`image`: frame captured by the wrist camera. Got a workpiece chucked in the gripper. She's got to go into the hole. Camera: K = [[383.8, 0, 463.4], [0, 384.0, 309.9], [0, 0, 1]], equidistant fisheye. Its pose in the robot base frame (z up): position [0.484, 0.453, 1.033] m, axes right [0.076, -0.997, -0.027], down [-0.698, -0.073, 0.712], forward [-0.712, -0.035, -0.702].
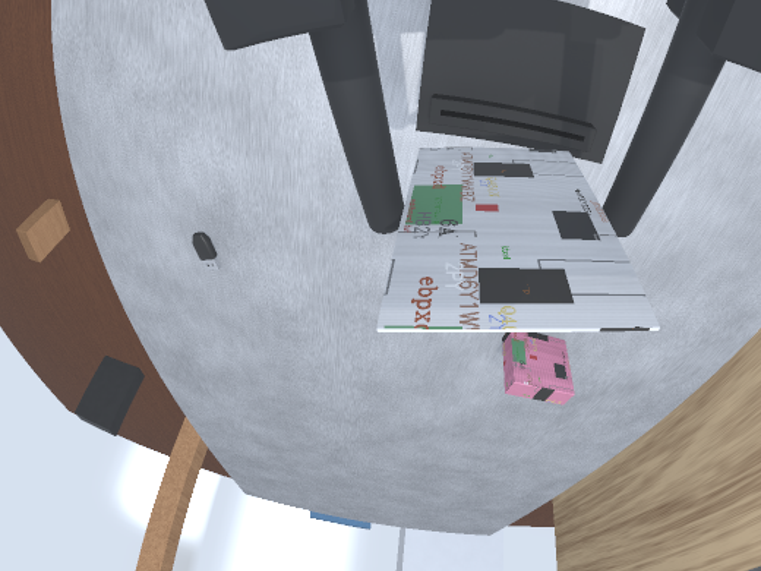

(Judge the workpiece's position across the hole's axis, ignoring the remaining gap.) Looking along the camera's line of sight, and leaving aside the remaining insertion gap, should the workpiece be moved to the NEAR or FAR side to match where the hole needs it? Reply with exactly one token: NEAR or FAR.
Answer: NEAR
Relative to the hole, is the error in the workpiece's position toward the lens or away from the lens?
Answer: Away from the lens
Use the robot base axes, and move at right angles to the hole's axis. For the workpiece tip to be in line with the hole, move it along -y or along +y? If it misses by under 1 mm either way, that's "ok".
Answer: -y
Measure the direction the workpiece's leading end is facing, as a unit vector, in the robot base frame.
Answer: [0.00, 0.03, -1.00]
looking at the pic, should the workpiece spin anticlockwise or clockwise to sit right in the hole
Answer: clockwise
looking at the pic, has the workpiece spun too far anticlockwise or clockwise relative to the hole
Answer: anticlockwise
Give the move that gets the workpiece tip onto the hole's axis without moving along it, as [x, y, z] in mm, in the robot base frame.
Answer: [7.3, -6.8, 0.0]
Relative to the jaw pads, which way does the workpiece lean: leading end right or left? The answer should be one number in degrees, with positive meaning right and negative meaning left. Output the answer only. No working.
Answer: 0
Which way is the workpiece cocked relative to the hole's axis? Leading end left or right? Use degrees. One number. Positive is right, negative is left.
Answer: -1
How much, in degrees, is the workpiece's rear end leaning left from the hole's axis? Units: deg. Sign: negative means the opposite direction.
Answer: -1
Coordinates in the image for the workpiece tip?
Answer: (495, 148)
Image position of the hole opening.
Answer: (514, 124)
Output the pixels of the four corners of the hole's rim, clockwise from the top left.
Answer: (441, 109), (584, 136), (582, 141), (440, 115)
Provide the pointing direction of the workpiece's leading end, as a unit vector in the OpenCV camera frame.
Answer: [0.00, -0.71, 0.70]
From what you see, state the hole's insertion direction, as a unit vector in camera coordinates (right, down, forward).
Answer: [0.03, -0.71, 0.70]
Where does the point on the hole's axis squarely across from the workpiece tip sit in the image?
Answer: (517, 132)
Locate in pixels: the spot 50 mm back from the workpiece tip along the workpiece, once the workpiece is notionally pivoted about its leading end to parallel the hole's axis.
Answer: (503, 221)
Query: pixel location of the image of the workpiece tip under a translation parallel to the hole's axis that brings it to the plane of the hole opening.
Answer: (494, 139)
